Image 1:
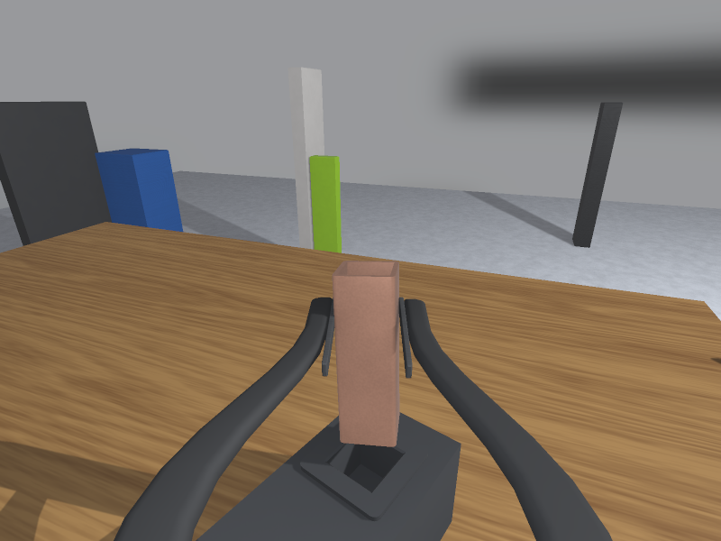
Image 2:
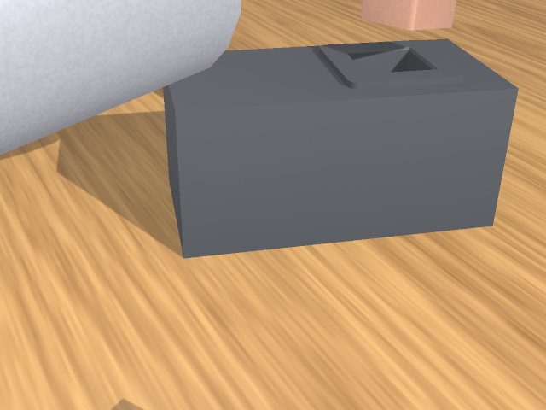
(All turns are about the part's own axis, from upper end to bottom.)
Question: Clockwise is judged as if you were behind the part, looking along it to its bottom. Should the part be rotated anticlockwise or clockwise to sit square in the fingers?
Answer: anticlockwise
